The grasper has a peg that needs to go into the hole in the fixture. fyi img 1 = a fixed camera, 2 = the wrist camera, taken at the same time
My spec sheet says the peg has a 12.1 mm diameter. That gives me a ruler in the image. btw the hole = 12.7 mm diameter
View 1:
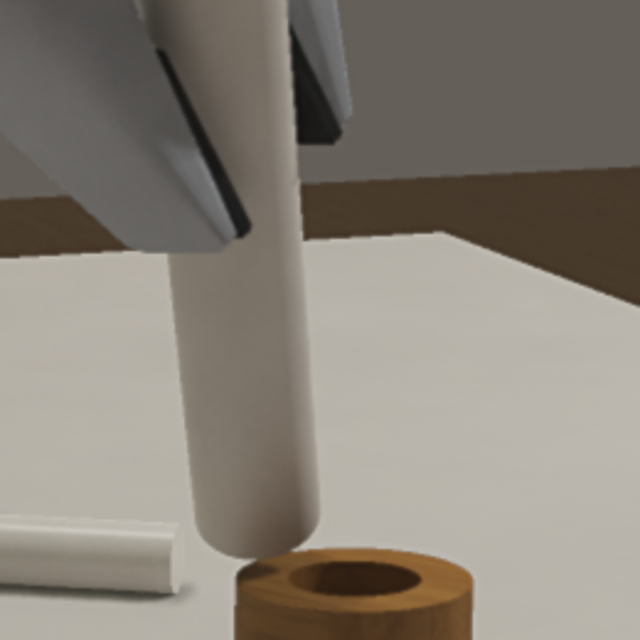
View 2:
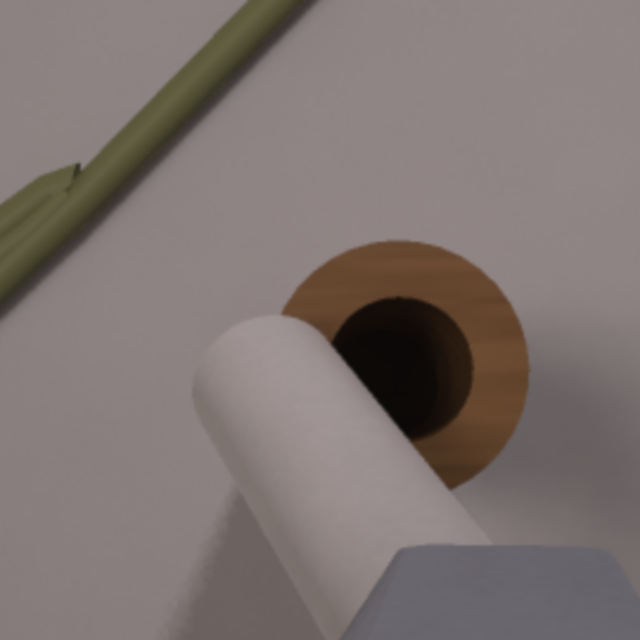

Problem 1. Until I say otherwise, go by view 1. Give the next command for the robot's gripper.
Swing the peg's back end 3° right and 33° away from the camera, pivoting on its tip. Shift the peg 9.3 mm right and 6.4 mm toward the camera. Then push it straight in.
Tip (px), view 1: (257, 512)
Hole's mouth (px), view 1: (354, 578)
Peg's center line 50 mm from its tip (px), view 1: (223, 117)
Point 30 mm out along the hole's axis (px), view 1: (360, 263)
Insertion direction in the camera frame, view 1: [-0.02, 0.99, 0.12]
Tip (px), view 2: (266, 383)
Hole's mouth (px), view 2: (400, 370)
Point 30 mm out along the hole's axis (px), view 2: (425, 350)
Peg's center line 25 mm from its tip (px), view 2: (372, 538)
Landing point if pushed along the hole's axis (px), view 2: (267, 385)
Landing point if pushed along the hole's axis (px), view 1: (257, 559)
